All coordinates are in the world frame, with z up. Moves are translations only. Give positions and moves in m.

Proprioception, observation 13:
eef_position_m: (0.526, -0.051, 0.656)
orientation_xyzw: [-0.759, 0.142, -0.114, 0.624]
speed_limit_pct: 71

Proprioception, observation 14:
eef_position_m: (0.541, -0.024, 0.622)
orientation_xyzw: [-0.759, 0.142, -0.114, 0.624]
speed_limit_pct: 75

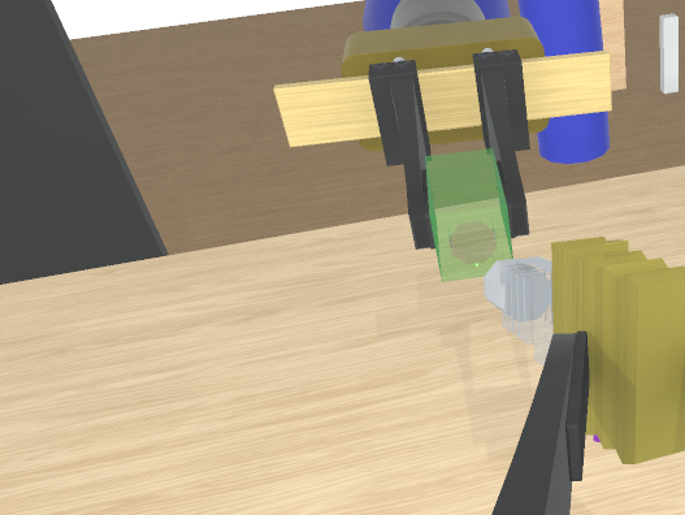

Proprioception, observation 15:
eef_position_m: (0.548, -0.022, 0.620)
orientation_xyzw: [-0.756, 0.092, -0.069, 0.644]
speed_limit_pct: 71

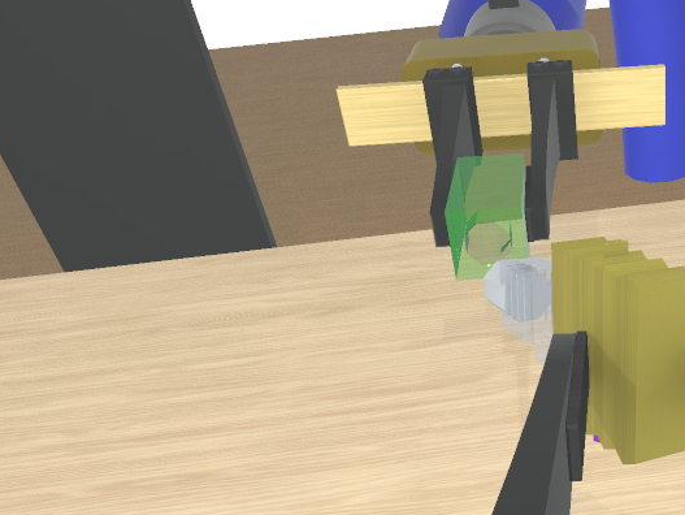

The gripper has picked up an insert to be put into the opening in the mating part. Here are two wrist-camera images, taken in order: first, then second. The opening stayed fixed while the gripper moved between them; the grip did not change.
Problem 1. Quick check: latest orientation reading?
[-0.756, 0.092, -0.069, 0.644]
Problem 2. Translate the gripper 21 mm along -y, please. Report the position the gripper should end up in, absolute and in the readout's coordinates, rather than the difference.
(0.548, -0.043, 0.620)
